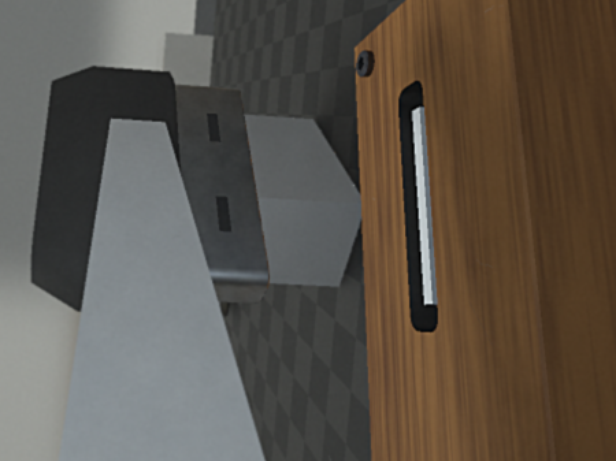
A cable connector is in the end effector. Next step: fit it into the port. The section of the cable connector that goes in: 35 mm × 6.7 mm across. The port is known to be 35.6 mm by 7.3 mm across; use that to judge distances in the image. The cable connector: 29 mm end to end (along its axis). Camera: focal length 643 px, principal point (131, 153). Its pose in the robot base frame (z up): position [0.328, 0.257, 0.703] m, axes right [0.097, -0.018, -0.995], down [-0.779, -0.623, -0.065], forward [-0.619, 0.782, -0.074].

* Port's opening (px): (416, 202)
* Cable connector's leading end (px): (248, 185)
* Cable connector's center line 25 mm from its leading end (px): (72, 174)
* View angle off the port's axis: 62 degrees
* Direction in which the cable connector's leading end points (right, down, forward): [1.00, 0.06, 0.07]
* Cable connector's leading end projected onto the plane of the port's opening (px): (410, 195)

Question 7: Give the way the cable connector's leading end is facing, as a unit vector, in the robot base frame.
[0.00, 0.00, -1.00]

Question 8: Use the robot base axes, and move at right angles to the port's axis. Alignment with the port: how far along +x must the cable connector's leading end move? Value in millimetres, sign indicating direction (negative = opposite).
0

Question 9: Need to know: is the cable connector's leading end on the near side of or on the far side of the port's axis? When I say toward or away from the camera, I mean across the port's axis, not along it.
Far side

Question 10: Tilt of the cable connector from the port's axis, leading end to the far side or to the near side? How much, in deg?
0 degrees

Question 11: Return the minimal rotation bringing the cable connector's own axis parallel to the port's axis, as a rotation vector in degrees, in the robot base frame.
[0, 0, 0]

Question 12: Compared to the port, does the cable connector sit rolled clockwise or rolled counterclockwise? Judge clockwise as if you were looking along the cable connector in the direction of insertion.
Counterclockwise
